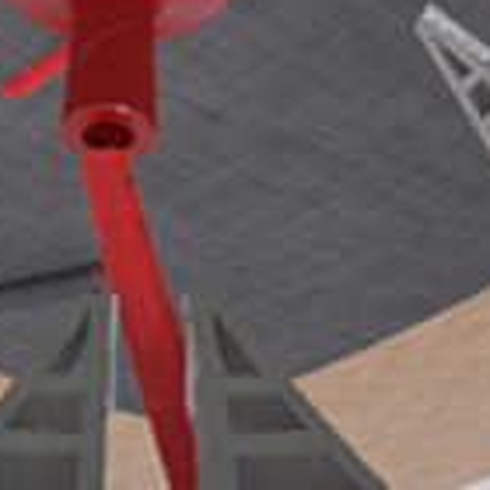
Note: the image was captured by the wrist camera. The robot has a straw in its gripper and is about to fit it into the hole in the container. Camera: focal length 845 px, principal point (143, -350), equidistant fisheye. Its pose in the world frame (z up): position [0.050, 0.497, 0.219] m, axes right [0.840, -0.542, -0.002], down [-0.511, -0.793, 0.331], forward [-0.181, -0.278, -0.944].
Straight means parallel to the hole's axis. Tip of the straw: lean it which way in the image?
Right

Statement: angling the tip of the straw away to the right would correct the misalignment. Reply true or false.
true

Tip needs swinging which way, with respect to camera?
Away from the camera.

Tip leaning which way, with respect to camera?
Toward the camera.

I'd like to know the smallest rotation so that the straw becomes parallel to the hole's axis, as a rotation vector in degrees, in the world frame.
[-15, -7, 0]

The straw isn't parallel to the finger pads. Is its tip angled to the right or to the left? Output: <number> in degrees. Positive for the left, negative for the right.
14

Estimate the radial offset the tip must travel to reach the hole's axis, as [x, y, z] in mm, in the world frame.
[1.2, 0.7, 0.0]

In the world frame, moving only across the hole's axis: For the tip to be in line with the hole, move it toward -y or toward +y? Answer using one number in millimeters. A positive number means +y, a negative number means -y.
0.7

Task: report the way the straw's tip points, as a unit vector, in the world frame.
[-0.13, 0.25, -0.96]
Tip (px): (103, 161)
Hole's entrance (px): (108, 137)
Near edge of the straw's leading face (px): (105, 149)
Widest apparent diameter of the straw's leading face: 48 px
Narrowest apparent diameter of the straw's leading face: 21 px
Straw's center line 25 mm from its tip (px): (142, 302)
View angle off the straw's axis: 63°

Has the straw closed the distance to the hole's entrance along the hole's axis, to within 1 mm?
No
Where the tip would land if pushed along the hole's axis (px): (104, 141)
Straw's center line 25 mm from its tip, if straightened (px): (97, 297)
